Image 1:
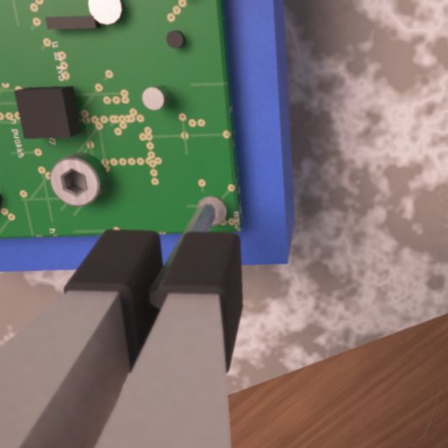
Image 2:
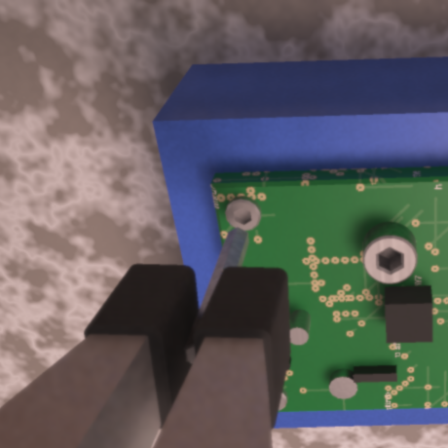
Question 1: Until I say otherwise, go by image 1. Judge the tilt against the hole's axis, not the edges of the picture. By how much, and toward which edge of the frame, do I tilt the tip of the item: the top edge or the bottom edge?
4.1° toward the bottom edge
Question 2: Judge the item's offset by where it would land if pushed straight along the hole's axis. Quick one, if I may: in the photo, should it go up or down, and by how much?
Up, 6 mm
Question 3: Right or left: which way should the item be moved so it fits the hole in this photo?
left
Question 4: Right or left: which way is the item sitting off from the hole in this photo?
right
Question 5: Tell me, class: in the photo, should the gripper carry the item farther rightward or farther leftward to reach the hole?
It should carry it farther leftward.
